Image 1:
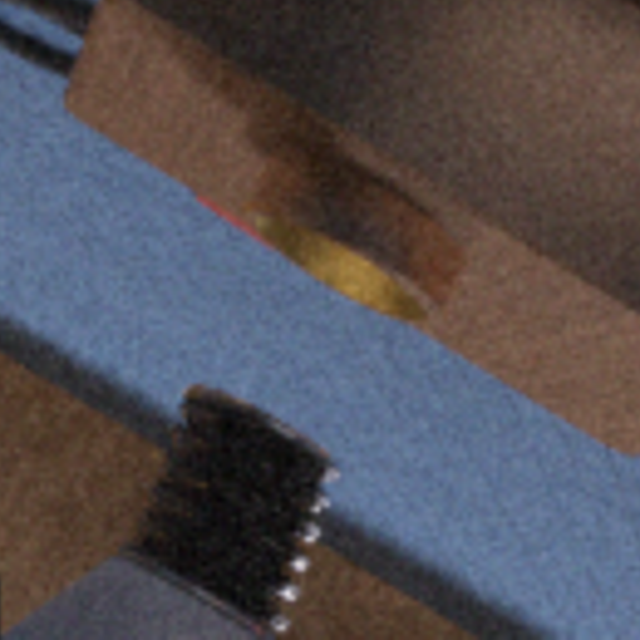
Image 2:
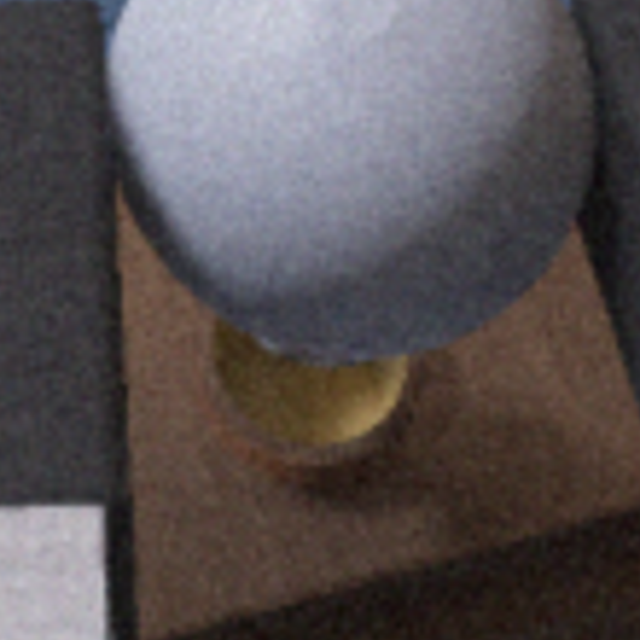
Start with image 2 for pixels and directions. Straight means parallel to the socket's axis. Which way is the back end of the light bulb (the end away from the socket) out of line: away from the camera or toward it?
Toward it
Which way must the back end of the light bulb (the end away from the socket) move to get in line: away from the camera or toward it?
Away from the camera
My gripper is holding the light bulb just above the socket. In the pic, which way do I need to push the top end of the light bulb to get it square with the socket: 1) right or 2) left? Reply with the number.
1
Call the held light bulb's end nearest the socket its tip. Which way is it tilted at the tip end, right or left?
right
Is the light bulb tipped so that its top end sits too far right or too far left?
left
